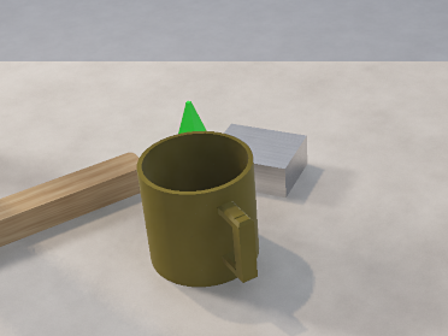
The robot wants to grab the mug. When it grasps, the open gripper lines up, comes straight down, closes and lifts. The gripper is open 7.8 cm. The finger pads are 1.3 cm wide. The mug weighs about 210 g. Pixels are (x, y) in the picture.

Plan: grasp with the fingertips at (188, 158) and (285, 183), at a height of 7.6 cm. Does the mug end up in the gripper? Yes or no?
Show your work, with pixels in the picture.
Way in: clear.
The fingers overlap it by 0.6 cm from their tips.
Width at the pads: 0.6 cm
Once gripped, the pads press on it head-on.
Weight: about 210 g
Center of mass: (204, 219), 3.6 cm horizontally from the middle of where it's gripped
The pads can hold that.
Answer: Yes
